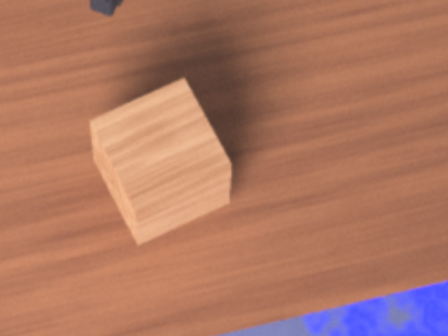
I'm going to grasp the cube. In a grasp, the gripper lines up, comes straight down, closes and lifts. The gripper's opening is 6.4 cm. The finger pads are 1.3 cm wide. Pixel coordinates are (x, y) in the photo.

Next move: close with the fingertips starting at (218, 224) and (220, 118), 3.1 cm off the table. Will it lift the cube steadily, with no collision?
No.
